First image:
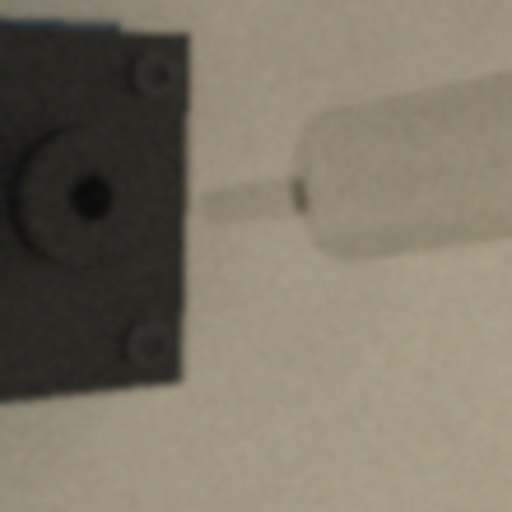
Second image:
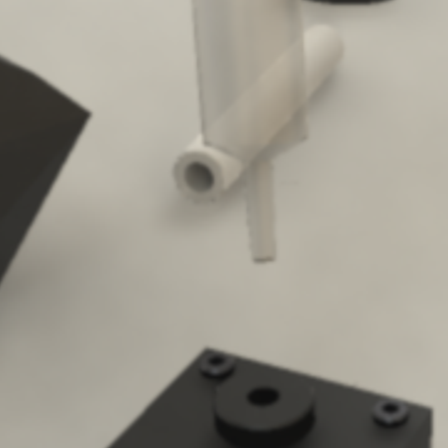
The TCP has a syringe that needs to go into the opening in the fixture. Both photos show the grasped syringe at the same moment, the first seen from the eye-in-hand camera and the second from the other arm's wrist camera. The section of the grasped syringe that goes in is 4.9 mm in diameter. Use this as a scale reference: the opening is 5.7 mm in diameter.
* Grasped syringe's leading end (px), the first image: [214, 208]
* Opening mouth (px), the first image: [92, 197]
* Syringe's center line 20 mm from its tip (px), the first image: [355, 183]
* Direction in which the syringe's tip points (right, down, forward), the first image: [-0.85, 0.18, 0.49]
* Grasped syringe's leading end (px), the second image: [264, 260]
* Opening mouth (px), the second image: [263, 396]
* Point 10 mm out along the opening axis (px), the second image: [259, 346]
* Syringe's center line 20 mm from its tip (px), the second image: [255, 130]
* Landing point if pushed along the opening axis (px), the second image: [272, 385]
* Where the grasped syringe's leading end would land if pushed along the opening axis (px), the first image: [119, 194]
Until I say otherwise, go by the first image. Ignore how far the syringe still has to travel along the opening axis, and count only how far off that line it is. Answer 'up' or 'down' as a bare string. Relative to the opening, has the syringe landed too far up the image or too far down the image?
up
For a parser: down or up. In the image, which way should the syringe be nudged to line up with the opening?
down
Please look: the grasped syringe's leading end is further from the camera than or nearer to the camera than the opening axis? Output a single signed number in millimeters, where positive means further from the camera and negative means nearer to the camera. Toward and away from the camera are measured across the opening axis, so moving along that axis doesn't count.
+3.4
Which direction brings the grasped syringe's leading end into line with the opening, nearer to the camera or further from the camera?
Nearer
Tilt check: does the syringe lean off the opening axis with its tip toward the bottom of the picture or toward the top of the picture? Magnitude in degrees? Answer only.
14 deg down
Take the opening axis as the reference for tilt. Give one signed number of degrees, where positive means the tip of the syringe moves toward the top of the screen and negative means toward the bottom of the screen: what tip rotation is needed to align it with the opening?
14
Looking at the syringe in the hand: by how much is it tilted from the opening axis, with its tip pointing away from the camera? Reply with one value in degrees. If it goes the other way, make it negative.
-17
